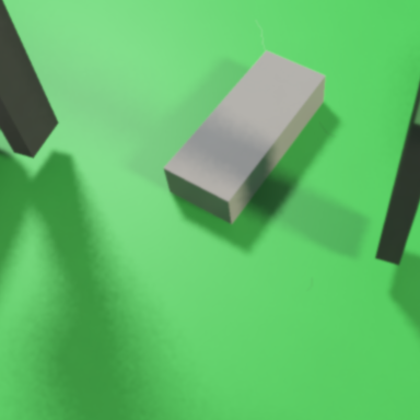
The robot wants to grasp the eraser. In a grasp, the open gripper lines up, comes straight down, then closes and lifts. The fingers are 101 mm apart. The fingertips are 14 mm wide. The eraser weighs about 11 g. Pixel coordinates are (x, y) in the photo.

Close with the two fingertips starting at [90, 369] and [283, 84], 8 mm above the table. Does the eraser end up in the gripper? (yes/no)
no
